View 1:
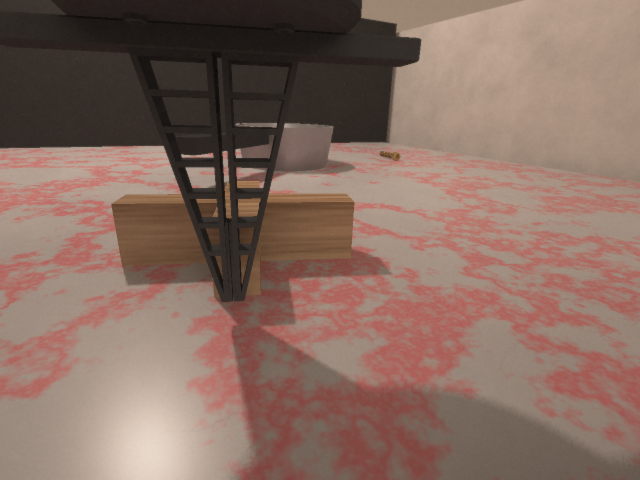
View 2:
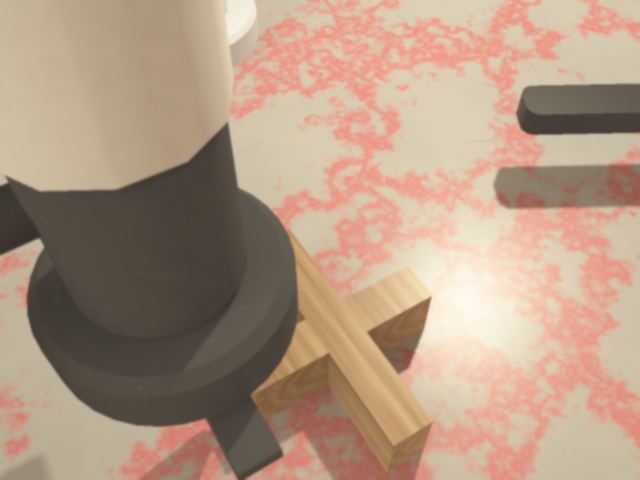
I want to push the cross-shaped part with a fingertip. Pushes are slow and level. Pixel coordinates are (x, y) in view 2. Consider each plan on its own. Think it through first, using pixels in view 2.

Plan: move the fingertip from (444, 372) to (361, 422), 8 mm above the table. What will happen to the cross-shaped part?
Center of mass: (335, 342)
Looking along the push, its line passes 33 mm left of the center of mass.
Pushing on the left turns it clockwise.
Answer: It slides, and turns clockwise by about 20° (seen from above).

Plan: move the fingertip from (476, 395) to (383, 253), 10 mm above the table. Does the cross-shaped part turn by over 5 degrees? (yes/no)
Center of mass: (335, 342)
Looking along the push, its line passes 43 mm right of the center of mass.
Pushing on the right turns it counterclockwise.
Answer: yes

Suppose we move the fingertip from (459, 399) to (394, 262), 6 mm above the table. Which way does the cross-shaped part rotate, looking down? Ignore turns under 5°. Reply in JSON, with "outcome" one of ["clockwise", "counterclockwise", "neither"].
Center of mass: (335, 342)
Looking along the push, its line passes 43 mm right of the center of mass.
Pushing on the right turns it counterclockwise.
Answer: {"outcome": "counterclockwise"}

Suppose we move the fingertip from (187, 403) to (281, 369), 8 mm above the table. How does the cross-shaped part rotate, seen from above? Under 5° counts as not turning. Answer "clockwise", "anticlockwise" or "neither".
Center of mass: (335, 342)
The line of the push goes through the center of mass.
That leaves almost no lever to turn it.
Answer: neither

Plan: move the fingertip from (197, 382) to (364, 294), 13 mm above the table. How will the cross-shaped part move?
Center of mass: (335, 342)
Looking along the push, its line passes 15 mm left of the center of mass.
Pushing on the left turns it clockwise.
Answer: It slides, and turns clockwise by about 30° (seen from above).
